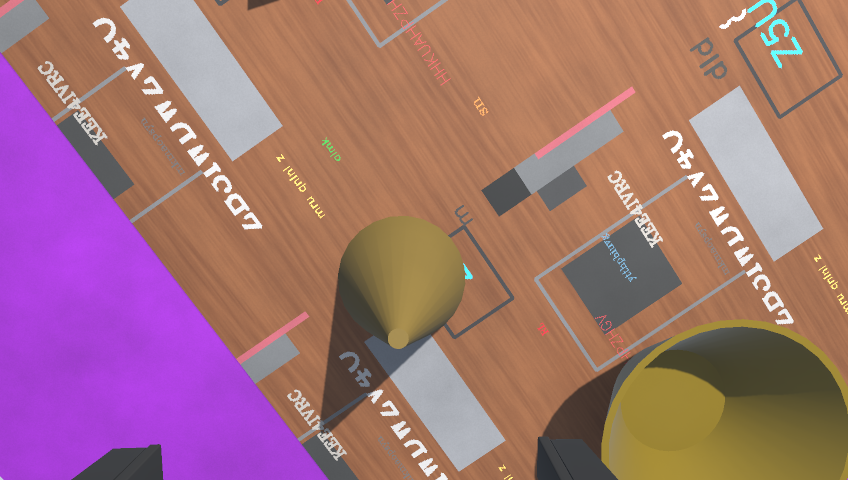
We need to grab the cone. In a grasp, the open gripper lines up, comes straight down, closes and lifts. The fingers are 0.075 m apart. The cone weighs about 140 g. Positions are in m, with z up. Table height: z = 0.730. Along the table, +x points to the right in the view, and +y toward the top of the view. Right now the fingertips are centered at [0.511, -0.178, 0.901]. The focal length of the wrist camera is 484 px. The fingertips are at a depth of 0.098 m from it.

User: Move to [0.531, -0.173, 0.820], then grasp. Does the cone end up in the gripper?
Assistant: Yes.

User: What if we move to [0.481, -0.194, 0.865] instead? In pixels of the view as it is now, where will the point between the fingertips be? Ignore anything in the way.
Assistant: [261, 443]

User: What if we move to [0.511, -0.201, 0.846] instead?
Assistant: [375, 430]

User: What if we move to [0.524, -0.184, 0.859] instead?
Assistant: [416, 397]

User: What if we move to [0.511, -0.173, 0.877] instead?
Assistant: [363, 386]

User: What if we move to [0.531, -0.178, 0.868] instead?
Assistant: [443, 390]

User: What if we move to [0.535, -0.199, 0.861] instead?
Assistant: [455, 449]

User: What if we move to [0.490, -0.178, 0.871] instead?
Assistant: [285, 397]

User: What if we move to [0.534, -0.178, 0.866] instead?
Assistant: [451, 386]
